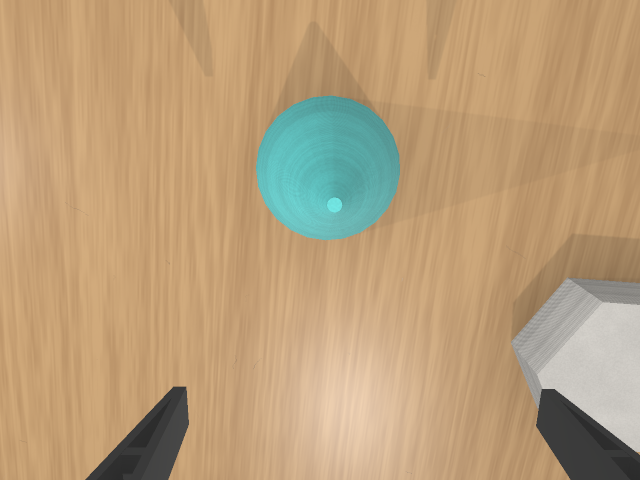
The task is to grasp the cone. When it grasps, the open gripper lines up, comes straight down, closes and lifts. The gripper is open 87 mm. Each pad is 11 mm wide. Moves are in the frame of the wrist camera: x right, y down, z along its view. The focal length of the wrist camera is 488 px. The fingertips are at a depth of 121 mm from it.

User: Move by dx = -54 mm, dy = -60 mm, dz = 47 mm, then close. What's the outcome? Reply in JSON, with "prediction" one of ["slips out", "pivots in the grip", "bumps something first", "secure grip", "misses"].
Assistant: {"prediction": "bumps something first"}
